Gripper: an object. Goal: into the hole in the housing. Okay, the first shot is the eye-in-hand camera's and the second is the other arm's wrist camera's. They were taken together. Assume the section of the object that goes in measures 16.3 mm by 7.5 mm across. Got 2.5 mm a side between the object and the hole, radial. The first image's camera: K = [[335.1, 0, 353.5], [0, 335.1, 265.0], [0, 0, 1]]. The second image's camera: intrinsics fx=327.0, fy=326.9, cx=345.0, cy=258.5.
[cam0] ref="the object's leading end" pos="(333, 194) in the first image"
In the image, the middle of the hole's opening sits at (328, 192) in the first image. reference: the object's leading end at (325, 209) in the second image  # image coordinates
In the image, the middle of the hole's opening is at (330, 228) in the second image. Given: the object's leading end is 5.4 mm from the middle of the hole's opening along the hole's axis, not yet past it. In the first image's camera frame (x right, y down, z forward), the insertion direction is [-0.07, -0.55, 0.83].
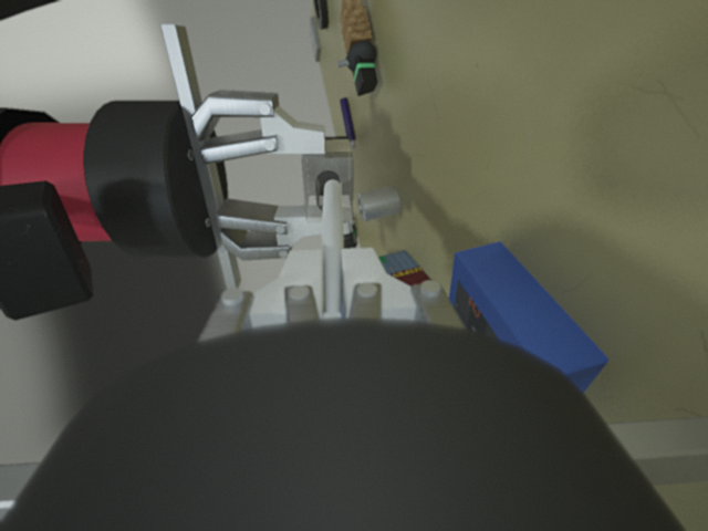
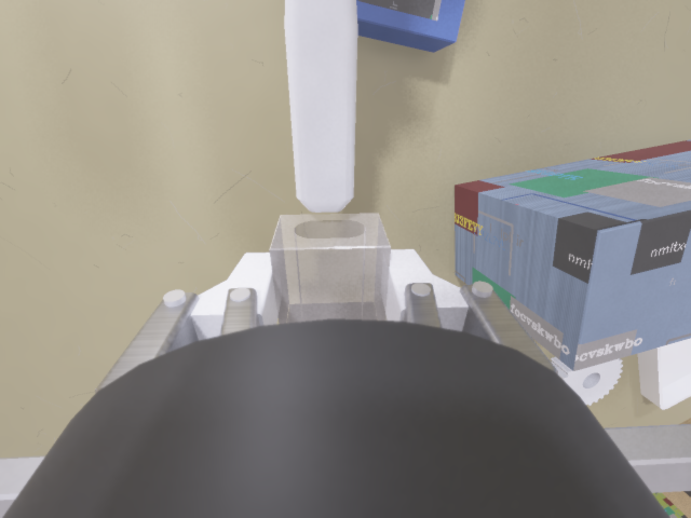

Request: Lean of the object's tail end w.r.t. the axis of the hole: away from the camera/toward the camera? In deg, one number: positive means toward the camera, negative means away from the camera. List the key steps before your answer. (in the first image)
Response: If it were straight, the object would be seen about 21° from end-on
It's seen about 22° from end-on
Its tail end leans 22 - 21 = 1° away from the camera, so its leading end points toward the camera
Answer: -1
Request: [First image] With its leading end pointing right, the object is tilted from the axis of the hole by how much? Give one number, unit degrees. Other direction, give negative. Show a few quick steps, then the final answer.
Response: Leading end at (333, 194)
50 mm back along its center line: (332, 249)
If it were straight, that would be at (336, 248)
The difference has a component of 3.3 px left
At about 2.94 px/mm, that's 3.3 / 2.94 = 1.1 mm
Its tail end leans asin(1.1 / 50) = 1° that way, so its leading end points right
Answer: +1
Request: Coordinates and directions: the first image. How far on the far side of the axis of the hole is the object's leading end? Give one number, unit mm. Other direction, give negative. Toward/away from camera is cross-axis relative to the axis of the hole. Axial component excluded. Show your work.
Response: The first image: leading end at (333, 194), hole at (328, 192)
The second image: leading end at (325, 209), hole at (330, 228)
Let g be the gap along the axis, d the offset away from the first image's camera, and s the offset to the right in the first image
s ≈ 2.1 mm
In the first image it looks 0.8 mm out along the axis: 0.36 g + 0.93 d - 0.02 s = 0.8
In the second image it looks 5.8 mm out along the axis: 0.91 g + 0.42 s = 5.8
Solving: g = 5.4 mm, d = -1.2 mm
Answer: -1.2
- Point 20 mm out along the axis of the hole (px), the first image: (329, 209)
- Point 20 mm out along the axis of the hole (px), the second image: (328, 160)
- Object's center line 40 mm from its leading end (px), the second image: (321, 46)
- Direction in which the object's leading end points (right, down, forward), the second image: [-0.01, 0.85, 0.52]
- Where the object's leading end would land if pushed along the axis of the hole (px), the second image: (326, 225)
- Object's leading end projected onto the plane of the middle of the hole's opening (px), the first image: (332, 189)
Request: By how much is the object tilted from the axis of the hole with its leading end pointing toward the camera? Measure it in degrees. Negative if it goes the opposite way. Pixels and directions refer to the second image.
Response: -1
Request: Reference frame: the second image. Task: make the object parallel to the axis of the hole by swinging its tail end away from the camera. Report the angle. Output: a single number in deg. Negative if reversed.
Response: +1
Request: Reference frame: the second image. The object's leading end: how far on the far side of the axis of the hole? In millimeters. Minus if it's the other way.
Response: +2.1
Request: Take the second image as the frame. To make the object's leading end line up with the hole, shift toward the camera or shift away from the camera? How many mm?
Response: Toward, 2.1 mm
